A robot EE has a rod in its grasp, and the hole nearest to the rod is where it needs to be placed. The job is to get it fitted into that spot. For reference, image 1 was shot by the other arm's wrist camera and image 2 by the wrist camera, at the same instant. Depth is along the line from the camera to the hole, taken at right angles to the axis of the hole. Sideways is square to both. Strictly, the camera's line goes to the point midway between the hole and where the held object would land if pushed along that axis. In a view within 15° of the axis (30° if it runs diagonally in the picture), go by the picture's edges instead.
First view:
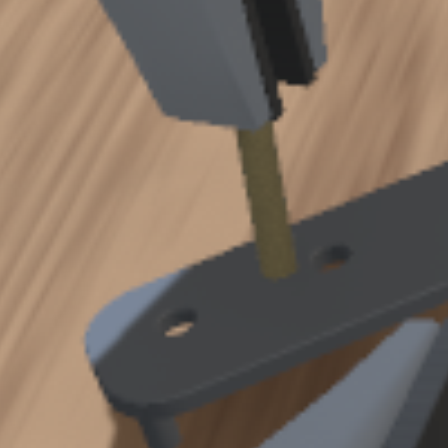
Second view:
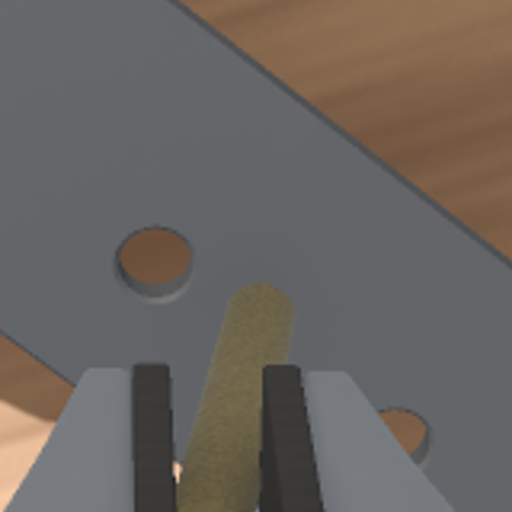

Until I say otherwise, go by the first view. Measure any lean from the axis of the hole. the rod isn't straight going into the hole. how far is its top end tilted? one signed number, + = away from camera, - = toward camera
+6°
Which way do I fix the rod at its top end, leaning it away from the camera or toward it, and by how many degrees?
Toward the camera, 6°
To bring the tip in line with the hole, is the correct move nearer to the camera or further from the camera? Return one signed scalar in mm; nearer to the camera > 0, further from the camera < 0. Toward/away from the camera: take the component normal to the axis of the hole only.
-4.0
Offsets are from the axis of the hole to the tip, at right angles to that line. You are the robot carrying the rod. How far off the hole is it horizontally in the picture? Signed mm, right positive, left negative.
-7.5 mm
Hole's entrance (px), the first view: [329, 257]
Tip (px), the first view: [279, 269]
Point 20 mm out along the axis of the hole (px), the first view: [295, 143]
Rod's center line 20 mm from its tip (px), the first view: [256, 143]
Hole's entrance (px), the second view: [155, 265]
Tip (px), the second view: [260, 316]
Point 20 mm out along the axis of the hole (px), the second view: [159, 374]
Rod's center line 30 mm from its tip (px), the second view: [217, 492]
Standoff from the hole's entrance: 3.2 mm
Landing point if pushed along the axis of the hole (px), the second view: [258, 299]
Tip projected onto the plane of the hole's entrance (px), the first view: [285, 287]
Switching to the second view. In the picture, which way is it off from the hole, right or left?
right
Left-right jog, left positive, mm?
7.7 mm
